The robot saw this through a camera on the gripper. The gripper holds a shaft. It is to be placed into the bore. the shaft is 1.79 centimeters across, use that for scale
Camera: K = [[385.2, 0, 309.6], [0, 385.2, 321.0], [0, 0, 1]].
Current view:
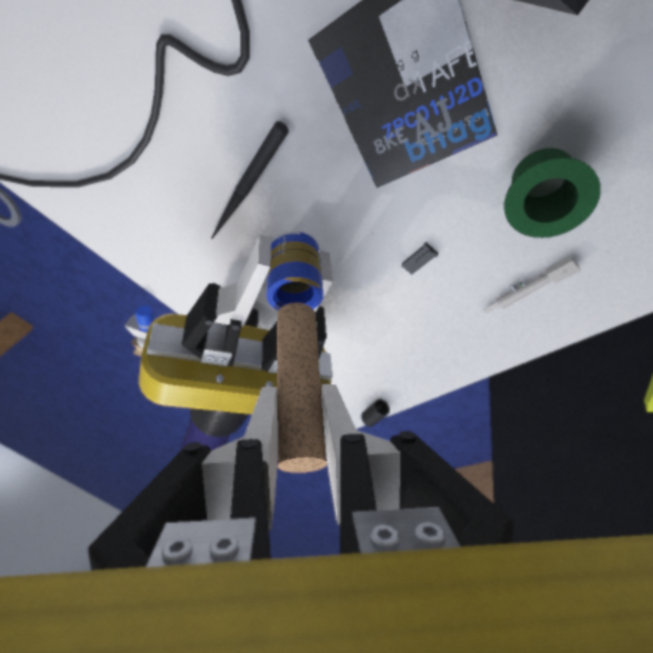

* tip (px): (296, 315)
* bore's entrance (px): (295, 296)
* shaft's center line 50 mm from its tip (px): (300, 416)
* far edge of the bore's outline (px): (295, 308)
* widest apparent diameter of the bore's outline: 38 px
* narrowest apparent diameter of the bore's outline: 24 px
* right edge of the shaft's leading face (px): (315, 314)
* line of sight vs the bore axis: 49.8°
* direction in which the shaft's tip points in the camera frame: [-0.05, -0.80, 0.59]
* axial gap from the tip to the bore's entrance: 11.3 mm
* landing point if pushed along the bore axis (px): (295, 296)
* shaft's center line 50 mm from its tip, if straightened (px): (300, 416)
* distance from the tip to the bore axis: 0.0 mm
